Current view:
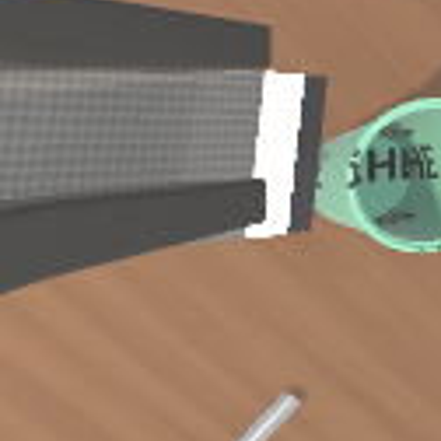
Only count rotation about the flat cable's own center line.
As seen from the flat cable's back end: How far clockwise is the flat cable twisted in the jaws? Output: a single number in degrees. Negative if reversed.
3
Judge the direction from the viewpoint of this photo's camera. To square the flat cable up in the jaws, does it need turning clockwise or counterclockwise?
counterclockwise
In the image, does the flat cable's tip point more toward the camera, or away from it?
away
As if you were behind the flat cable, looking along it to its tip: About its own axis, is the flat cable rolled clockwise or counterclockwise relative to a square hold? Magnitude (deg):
clockwise, 3 degrees
